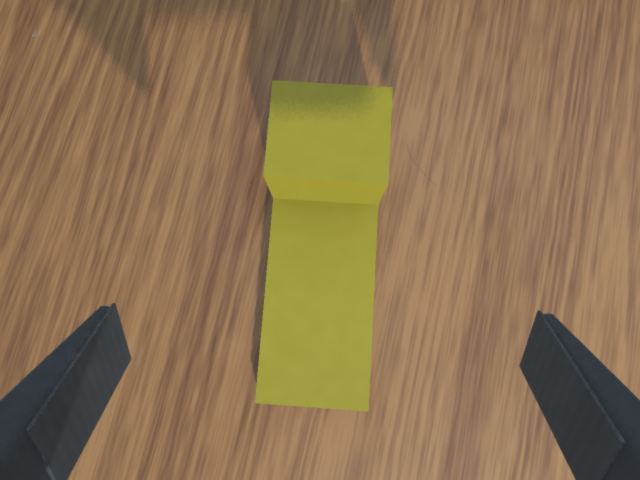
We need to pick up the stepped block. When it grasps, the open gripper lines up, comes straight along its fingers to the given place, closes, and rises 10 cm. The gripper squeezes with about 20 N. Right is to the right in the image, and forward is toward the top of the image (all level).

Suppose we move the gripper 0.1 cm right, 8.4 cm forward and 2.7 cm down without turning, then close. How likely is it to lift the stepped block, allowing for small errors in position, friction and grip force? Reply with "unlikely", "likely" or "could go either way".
unlikely

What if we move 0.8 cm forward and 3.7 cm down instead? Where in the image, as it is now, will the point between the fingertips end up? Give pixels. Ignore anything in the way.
[324, 305]

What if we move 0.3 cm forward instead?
[324, 321]

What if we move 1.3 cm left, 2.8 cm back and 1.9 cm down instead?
[275, 436]

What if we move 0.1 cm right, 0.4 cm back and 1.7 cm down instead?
[327, 345]
